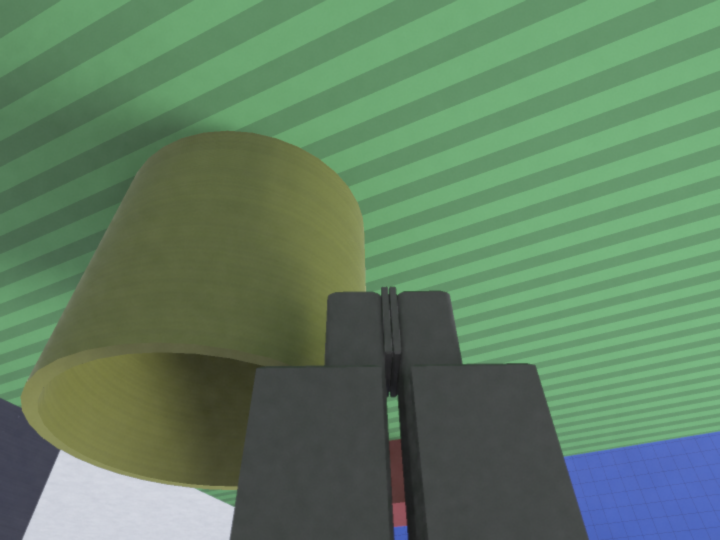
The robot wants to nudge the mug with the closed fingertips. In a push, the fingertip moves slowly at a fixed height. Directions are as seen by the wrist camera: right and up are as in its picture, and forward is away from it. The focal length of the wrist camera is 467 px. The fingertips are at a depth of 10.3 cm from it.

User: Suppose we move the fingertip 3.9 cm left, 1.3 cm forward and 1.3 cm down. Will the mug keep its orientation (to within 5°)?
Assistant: No.
